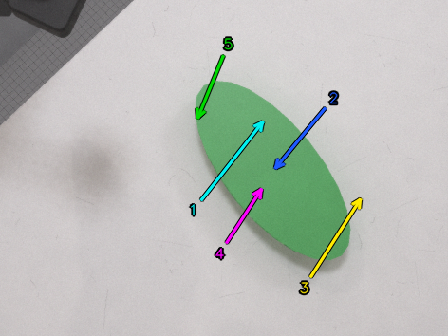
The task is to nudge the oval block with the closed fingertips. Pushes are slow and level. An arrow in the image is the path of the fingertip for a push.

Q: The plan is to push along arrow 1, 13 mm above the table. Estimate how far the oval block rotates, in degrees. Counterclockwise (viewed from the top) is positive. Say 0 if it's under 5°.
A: -41

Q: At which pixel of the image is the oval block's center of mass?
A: [271, 171]

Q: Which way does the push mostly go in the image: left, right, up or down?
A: up

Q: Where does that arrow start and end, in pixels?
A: From [201, 199] to [262, 122]
